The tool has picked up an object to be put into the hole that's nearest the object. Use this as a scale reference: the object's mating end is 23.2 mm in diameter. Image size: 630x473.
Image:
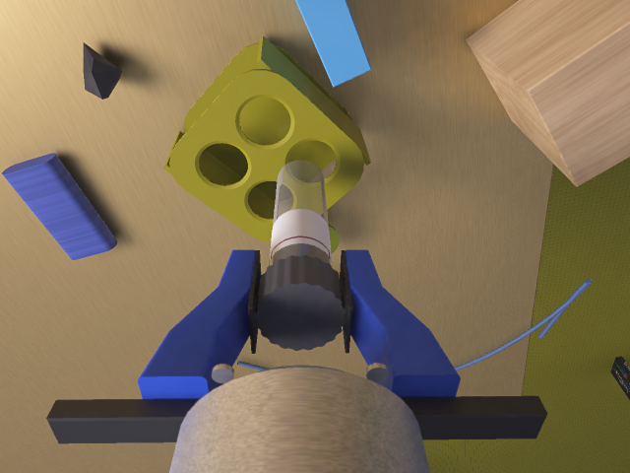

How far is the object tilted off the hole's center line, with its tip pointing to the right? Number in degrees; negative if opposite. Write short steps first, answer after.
Tip at (300, 180)
50 mm back along its center line: (300, 235)
If it were straight, that would be at (305, 244)
The difference has a component of 3.9 px to the left
At about 2.45 px/mm, that's 3.9 / 2.45 = 1.6 mm
Its tail end leans asin(1.6 / 50) = 2° that way, so its tip points to the right
Answer: 2
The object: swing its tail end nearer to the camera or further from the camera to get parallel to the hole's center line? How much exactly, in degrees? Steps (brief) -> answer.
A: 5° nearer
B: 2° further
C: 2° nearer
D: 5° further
If it were straight, the object would be seen about 31° from end-on
It's seen about 26° from end-on
Its tail end leans 31 - 26 = 5° nearer to the camera, so its tip points further from the camera
Answer: D
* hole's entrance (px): (312, 163)
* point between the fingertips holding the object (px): (300, 271)
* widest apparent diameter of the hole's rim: 48 px
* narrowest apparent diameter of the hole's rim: 42 px
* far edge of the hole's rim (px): (314, 183)
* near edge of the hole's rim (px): (310, 141)
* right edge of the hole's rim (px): (336, 160)
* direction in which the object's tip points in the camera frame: [-0.02, -0.53, 0.85]
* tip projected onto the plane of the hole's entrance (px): (299, 163)
